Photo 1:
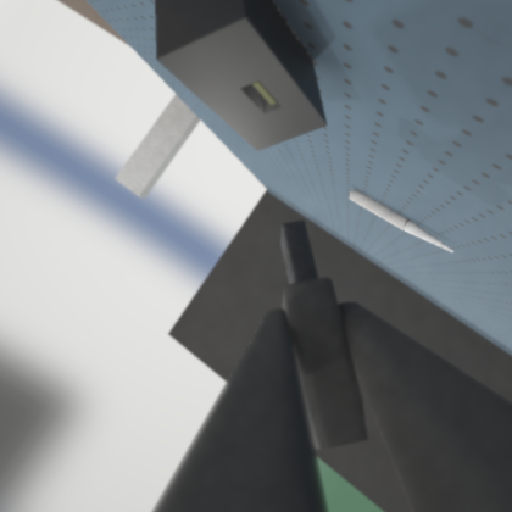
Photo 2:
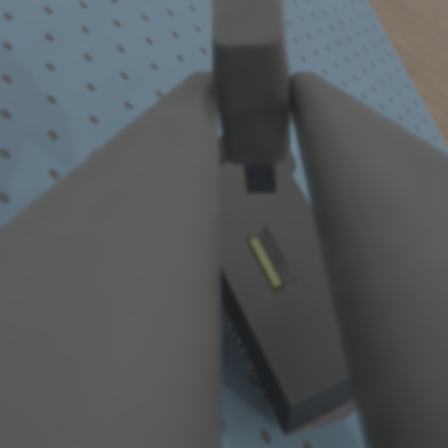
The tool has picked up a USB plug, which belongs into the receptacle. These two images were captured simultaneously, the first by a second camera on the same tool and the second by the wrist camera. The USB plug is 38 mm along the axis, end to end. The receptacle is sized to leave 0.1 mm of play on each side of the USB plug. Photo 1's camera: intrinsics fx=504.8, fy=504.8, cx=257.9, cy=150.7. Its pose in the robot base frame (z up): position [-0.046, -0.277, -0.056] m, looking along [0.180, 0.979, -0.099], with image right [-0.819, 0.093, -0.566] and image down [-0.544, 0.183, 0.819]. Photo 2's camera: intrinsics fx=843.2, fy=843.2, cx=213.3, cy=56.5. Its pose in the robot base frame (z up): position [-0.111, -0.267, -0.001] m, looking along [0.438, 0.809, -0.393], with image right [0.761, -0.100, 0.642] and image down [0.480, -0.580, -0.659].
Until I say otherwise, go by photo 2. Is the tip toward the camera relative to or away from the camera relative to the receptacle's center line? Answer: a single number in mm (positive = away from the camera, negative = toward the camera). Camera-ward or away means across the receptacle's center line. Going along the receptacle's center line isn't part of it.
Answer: 3.0
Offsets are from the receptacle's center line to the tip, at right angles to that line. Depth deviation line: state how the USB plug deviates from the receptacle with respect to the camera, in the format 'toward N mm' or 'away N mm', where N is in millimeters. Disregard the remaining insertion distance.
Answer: away 3.0 mm
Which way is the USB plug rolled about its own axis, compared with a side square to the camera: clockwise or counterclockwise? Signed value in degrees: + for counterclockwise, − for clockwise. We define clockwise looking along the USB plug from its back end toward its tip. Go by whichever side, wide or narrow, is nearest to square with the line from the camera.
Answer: -3
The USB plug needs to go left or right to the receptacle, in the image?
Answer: Right
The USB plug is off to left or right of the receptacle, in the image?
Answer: Left
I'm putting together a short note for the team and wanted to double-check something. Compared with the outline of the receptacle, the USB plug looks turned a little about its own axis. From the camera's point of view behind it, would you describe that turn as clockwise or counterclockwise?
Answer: Clockwise
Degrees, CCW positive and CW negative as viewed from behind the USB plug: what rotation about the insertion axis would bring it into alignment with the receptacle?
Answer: 25°
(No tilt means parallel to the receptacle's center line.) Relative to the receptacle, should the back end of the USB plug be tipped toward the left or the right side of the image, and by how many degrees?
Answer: Toward the right side, 4 degrees
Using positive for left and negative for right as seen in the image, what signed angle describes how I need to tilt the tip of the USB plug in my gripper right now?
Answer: 4°
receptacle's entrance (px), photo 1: (261, 98)
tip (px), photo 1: (292, 231)
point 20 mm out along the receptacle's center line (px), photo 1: (273, 174)
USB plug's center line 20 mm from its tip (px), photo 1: (315, 333)
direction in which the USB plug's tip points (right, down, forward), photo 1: [-0.18, -0.86, 0.48]
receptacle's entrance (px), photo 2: (270, 258)
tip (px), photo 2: (260, 158)
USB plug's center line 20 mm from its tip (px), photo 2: (253, 84)
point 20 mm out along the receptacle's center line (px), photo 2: (273, 211)
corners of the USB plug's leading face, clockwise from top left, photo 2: (244, 125), (273, 124), (277, 193), (246, 194)
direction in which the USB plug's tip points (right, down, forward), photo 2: [0.09, 0.59, 0.80]
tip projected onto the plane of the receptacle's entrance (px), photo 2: (257, 241)
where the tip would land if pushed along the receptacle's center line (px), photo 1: (271, 105)
